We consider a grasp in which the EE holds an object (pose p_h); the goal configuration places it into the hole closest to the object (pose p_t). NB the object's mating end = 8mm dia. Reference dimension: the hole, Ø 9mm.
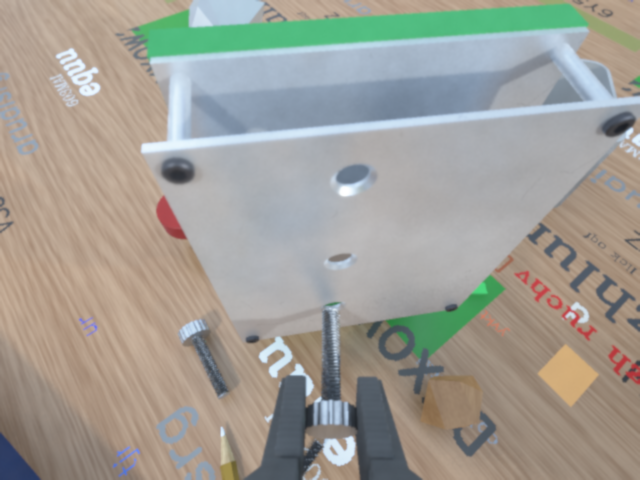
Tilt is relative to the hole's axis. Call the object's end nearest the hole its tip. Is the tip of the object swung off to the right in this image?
Yes.

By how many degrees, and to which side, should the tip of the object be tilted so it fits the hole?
9.2° to the left

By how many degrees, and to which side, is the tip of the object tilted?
9.2° to the right

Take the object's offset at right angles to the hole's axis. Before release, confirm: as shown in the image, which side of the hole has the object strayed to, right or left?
Left

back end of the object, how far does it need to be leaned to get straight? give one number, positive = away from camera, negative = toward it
+12.4°
